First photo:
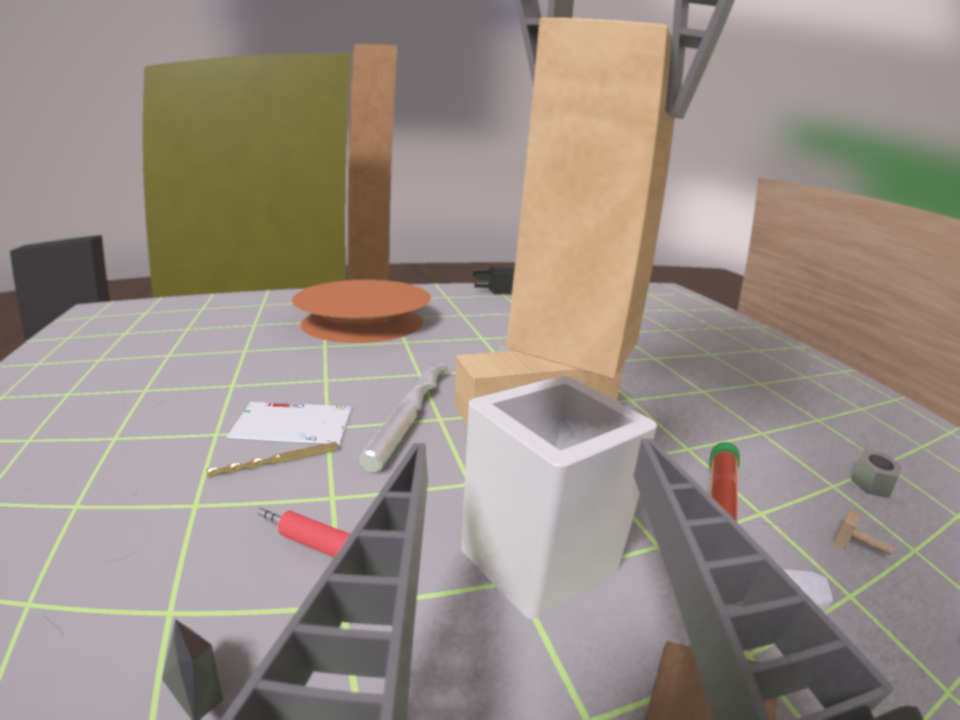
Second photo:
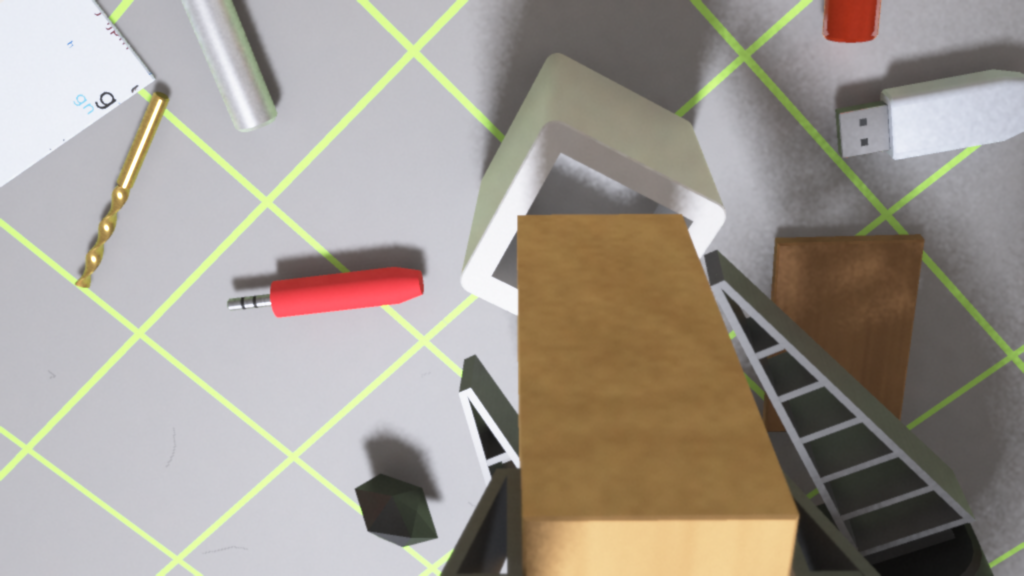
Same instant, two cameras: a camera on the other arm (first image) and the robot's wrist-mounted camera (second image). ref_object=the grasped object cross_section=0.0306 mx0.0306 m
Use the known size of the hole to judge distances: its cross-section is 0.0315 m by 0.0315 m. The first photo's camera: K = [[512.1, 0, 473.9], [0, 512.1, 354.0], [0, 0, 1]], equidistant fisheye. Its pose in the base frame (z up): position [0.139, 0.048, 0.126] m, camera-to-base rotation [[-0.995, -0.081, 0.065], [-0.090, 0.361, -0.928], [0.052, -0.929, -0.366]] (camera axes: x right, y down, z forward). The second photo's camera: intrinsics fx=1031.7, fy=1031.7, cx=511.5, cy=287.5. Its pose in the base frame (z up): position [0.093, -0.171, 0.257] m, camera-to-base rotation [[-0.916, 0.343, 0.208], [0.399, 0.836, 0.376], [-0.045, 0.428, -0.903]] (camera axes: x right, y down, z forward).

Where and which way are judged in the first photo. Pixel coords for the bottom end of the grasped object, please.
[575, 346]

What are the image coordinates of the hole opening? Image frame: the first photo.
[563, 412]

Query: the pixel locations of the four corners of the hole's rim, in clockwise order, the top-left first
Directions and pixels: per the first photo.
[491, 403], [565, 383], [635, 421], [560, 451]

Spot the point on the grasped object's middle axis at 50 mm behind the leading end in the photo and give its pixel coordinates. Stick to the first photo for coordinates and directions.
[602, 171]

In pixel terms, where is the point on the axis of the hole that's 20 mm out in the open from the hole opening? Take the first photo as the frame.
[571, 351]

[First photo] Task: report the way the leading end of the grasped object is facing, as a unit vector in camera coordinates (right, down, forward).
[-0.08, 0.91, 0.41]

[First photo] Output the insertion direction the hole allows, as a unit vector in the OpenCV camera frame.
[-0.05, 0.93, 0.37]

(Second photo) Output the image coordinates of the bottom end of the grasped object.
[596, 287]

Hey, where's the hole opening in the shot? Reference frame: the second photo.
[590, 249]

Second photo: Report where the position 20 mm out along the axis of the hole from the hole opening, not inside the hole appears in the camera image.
[592, 289]

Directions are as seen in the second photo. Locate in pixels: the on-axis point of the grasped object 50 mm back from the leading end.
[622, 437]

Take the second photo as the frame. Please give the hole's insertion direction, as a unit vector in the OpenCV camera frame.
[0.05, -0.43, 0.90]

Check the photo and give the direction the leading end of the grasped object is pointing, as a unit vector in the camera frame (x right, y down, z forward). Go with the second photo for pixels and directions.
[0.00, -0.45, 0.89]

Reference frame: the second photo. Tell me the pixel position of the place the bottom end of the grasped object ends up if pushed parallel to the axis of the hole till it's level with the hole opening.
[593, 243]

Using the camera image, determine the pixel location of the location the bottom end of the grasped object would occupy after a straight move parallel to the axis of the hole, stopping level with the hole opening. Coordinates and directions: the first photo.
[566, 411]

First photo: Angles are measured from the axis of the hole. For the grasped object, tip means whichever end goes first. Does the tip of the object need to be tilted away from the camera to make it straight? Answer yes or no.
no

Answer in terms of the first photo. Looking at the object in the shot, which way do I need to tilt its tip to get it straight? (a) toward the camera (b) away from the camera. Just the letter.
a

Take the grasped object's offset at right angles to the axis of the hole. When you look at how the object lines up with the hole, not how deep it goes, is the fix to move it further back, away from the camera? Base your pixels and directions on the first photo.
No

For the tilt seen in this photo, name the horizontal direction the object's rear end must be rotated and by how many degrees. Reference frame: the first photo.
Left, 2°

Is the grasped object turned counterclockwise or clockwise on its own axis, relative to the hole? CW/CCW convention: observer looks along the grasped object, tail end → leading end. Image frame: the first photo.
Counterclockwise

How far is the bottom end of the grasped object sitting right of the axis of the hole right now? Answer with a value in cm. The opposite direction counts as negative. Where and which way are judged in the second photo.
0.1

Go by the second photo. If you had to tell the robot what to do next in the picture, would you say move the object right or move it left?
I'd say move it left.
